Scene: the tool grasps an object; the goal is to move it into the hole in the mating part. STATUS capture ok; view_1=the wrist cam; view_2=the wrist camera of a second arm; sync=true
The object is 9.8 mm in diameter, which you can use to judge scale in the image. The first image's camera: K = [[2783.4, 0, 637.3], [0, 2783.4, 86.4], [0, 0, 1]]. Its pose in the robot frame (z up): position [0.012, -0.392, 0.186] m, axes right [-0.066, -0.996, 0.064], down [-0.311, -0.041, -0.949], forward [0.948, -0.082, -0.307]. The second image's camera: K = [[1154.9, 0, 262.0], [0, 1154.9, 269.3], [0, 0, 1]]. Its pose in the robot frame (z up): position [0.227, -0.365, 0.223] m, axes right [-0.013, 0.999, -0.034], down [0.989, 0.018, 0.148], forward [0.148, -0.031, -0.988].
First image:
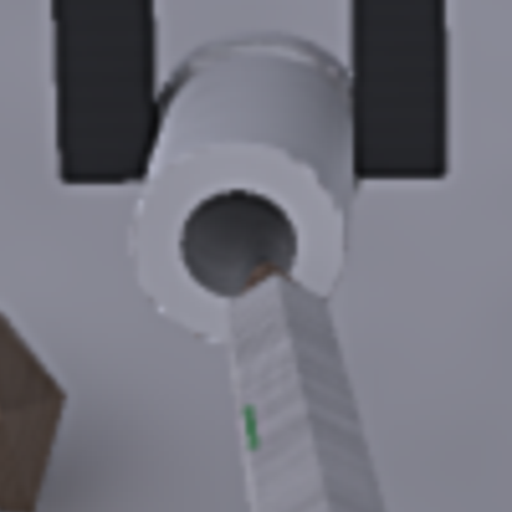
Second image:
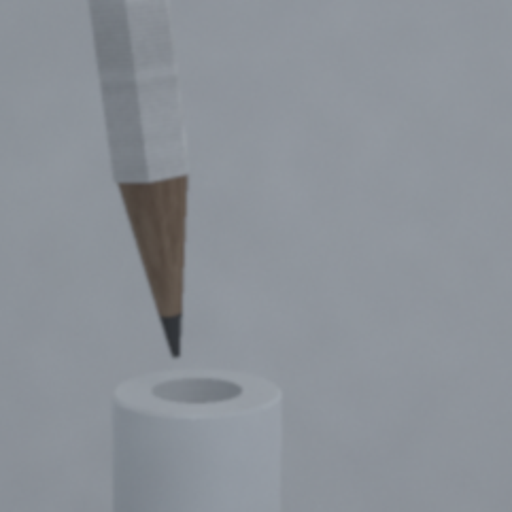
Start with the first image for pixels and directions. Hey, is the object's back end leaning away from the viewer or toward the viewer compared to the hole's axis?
Toward

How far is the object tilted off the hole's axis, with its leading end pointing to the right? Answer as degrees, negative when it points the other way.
-6

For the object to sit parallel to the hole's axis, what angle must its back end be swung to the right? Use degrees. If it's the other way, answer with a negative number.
-6

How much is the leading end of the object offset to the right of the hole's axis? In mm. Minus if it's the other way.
3

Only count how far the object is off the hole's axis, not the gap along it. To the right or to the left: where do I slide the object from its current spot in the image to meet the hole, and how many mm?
To the left, 3 mm
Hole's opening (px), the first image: [238, 245]
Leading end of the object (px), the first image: [263, 262]
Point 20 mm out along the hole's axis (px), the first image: [222, 321]
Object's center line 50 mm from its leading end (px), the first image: [298, 427]
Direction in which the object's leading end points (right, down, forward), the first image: [-0.18, -0.20, 0.96]
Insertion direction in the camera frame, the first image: [-0.07, -0.29, 0.96]
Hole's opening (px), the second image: [197, 390]
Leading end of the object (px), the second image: [176, 356]
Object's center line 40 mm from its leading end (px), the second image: [132, 21]
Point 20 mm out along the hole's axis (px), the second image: [197, 227]
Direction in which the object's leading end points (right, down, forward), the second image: [0.10, 0.96, 0.26]
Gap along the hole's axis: 4 mm
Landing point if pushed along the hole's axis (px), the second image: [176, 389]
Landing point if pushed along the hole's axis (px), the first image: [265, 247]

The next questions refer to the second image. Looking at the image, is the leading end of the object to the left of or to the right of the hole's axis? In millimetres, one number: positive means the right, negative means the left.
-3

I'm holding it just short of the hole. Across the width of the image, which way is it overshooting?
To the left.

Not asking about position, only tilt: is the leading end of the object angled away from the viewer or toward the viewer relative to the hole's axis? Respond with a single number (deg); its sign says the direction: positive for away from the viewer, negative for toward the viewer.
5
